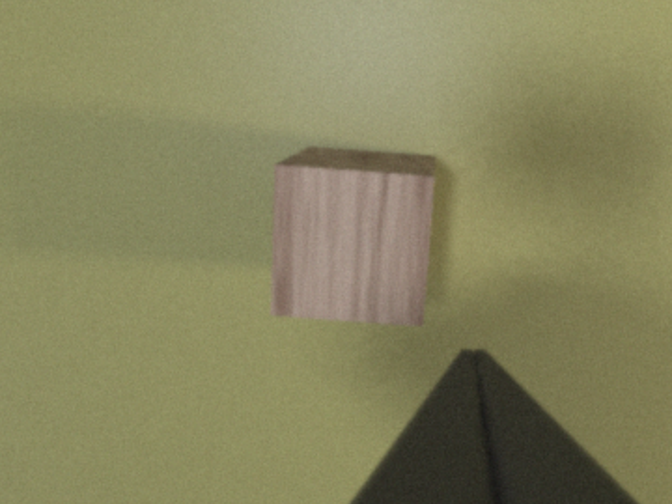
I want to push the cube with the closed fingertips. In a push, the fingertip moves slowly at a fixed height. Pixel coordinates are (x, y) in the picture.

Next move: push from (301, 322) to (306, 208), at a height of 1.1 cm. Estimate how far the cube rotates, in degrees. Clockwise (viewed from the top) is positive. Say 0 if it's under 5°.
44
